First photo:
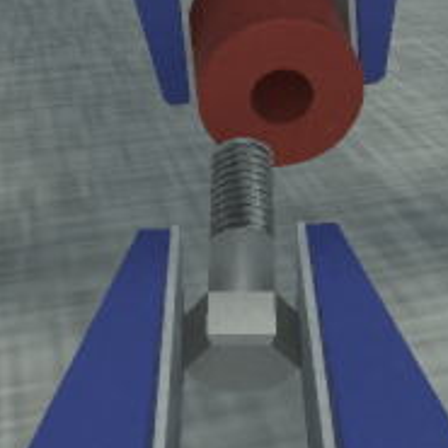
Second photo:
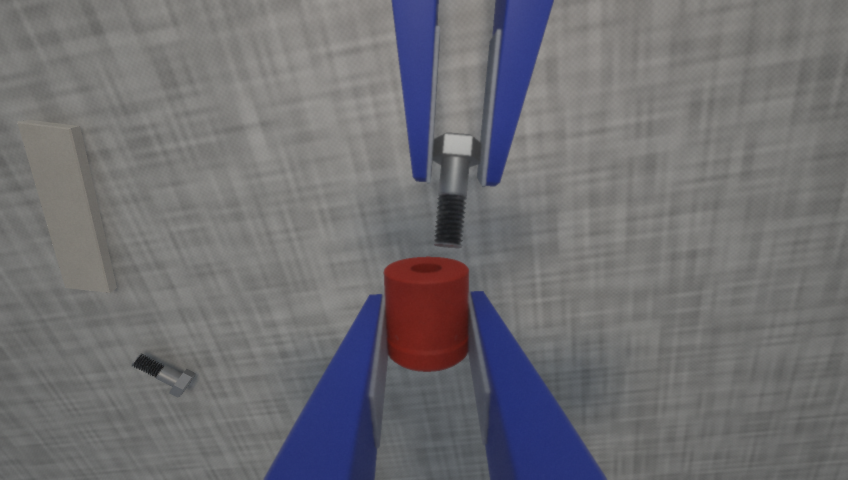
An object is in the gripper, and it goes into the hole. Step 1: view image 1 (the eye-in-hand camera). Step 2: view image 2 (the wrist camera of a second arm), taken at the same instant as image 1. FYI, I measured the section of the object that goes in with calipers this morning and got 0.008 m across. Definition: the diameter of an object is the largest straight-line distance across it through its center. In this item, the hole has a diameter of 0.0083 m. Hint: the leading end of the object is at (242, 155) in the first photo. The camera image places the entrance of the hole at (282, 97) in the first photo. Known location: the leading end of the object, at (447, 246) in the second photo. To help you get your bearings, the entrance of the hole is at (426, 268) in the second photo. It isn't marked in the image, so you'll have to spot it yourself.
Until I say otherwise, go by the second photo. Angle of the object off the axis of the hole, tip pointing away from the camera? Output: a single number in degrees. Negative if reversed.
-19.2
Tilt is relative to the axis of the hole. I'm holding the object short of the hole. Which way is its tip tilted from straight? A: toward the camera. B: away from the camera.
A
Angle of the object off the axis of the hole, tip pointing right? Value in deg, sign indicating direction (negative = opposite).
-6.2
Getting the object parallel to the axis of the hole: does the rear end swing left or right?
left
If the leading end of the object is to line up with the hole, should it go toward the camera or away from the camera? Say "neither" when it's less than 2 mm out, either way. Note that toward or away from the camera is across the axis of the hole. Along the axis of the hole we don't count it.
toward
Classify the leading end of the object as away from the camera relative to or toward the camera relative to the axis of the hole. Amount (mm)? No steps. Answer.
away, 5.8 mm
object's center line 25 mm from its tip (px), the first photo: (241, 331)
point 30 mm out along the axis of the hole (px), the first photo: (320, 237)
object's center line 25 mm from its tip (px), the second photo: (456, 156)
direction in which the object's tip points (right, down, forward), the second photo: [-0.10, 0.99, -0.09]
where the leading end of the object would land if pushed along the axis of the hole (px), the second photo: (447, 261)
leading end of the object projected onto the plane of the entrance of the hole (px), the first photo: (239, 138)
